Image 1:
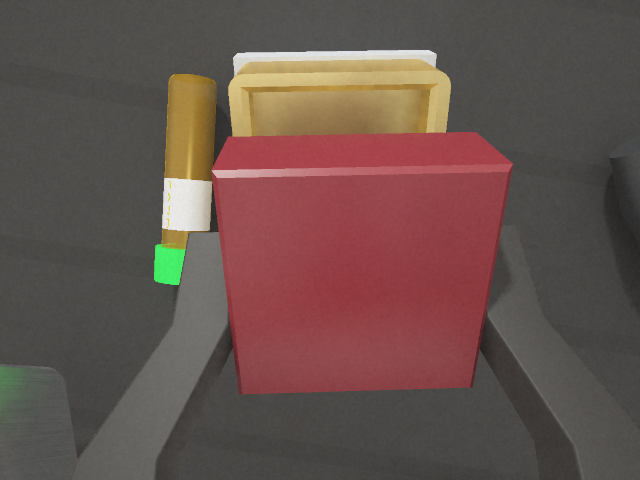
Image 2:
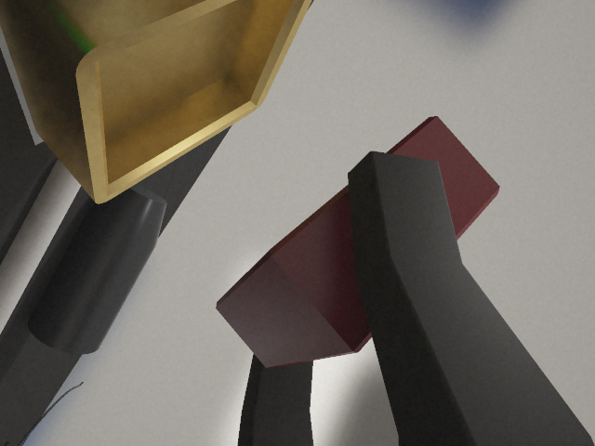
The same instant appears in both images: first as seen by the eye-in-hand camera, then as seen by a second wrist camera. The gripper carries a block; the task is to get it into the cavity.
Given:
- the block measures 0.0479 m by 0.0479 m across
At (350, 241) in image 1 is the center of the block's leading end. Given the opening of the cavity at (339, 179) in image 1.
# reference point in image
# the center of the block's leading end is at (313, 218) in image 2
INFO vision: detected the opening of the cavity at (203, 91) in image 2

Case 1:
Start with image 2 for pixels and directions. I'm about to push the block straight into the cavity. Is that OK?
Yes. It's lined up and straight, so push it straight in.

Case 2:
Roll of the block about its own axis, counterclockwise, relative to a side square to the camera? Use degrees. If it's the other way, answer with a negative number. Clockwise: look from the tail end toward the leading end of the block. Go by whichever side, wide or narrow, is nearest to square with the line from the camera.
-30
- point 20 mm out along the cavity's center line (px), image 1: (344, 207)
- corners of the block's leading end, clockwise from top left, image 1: (234, 140), (468, 135), (443, 323), (252, 328)
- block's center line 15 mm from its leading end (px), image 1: (356, 278)
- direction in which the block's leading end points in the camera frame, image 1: [-0.03, -0.47, 0.88]
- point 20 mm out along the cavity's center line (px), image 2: (260, 157)
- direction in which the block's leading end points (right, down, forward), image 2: [-0.65, -0.76, 0.04]
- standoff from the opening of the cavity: 38 mm
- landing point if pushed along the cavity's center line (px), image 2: (203, 91)
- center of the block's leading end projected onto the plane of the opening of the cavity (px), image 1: (338, 179)

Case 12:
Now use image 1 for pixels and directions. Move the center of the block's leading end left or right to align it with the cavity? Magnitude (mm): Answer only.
0 mm

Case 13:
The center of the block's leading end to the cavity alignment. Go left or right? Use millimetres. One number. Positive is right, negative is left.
0
